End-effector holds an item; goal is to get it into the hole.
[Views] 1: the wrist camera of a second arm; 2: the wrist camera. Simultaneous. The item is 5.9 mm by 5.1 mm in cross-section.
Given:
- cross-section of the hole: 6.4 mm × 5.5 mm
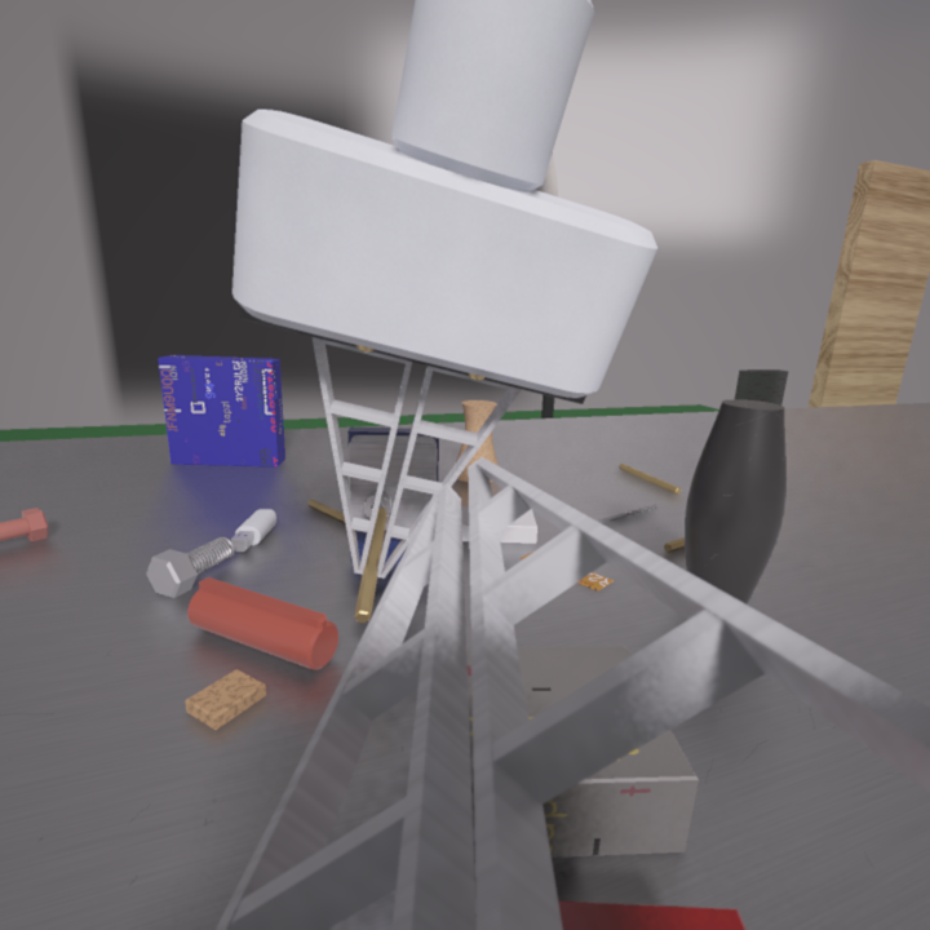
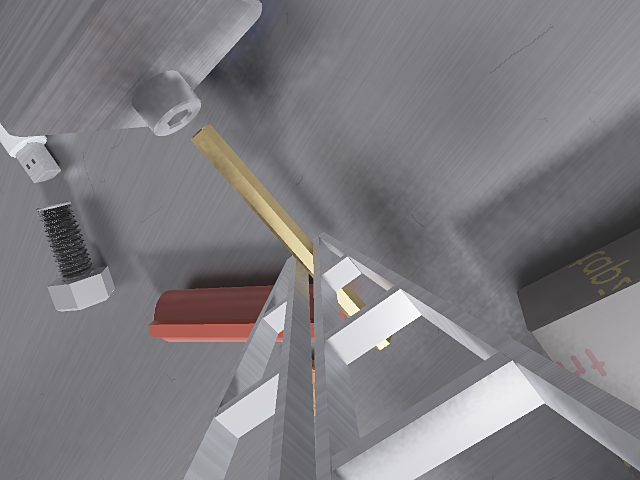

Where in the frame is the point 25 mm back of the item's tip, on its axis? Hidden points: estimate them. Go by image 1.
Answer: (375, 543)
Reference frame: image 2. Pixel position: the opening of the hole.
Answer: (179, 118)
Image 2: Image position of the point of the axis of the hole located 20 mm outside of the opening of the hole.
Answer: (233, 188)
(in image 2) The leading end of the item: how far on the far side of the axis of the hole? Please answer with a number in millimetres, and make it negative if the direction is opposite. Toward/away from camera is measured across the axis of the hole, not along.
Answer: -1.2
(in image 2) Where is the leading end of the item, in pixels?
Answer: (199, 131)
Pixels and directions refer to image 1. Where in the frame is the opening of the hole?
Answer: (377, 508)
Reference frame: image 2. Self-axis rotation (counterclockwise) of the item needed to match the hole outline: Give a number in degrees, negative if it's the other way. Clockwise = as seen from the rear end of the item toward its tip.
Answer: 12
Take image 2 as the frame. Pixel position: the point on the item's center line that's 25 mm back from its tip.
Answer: (272, 214)
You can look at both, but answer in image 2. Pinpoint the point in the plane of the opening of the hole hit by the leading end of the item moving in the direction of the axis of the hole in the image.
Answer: (184, 112)
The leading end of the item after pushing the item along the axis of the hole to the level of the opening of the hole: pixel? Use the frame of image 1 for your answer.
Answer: (382, 507)
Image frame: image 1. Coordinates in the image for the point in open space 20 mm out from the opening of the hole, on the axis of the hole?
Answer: (374, 524)
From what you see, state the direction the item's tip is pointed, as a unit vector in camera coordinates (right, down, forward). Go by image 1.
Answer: [-0.05, -0.47, 0.88]
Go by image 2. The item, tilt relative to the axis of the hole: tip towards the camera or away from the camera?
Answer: towards
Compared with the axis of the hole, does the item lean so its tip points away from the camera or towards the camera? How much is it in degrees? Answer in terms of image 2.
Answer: 11° towards
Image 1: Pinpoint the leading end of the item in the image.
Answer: (381, 512)
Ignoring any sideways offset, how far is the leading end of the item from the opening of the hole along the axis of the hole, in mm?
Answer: 5.4 mm
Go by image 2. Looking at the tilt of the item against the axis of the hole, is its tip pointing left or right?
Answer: left
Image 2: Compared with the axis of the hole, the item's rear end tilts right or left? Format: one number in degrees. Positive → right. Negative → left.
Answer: 3
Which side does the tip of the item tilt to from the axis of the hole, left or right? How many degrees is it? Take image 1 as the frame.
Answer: 0°
